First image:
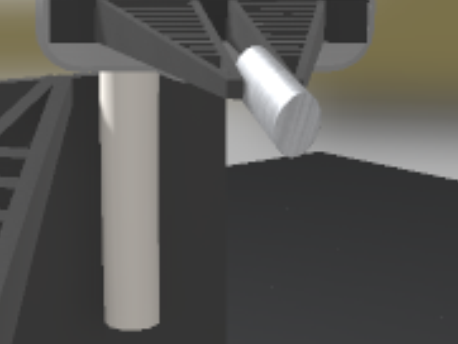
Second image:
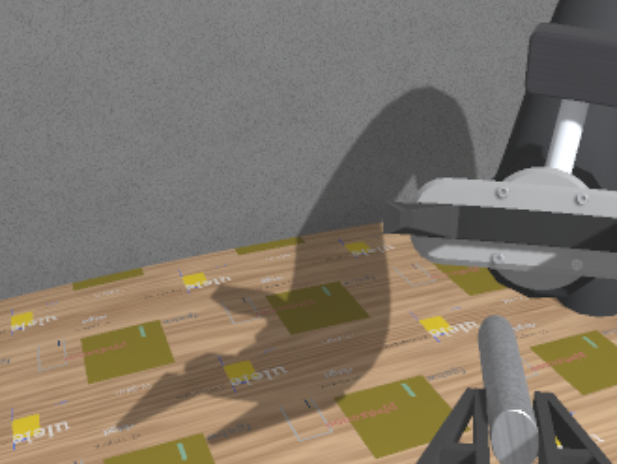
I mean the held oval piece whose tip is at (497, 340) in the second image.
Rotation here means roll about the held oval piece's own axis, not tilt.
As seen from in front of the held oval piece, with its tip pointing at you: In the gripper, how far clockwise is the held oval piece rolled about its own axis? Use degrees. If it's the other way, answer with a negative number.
+14
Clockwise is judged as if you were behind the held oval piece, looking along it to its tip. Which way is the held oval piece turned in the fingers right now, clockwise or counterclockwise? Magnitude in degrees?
14 degrees counterclockwise
